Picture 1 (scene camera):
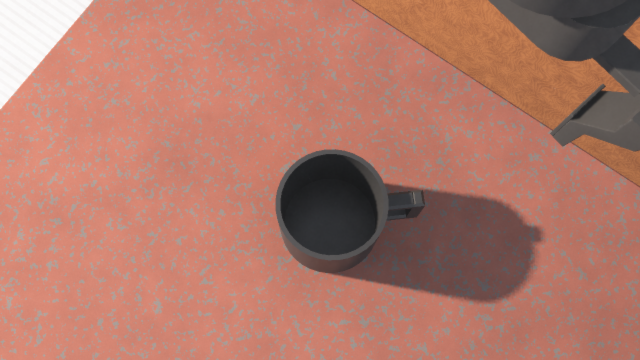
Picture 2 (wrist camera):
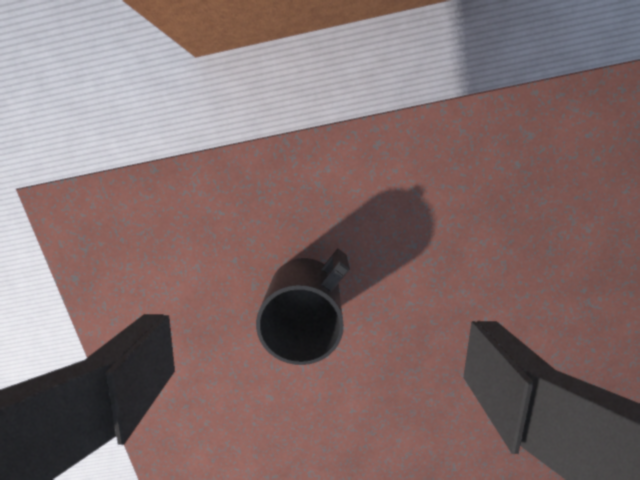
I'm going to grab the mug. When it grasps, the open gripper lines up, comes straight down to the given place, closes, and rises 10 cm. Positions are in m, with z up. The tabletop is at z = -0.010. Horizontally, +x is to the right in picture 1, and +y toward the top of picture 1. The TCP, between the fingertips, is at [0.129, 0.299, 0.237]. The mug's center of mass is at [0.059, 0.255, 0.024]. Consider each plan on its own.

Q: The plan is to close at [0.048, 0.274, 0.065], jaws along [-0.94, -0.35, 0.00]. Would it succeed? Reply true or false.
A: true

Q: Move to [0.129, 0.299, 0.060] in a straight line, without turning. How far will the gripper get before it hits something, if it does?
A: All the way

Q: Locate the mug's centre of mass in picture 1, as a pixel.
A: [338, 215]
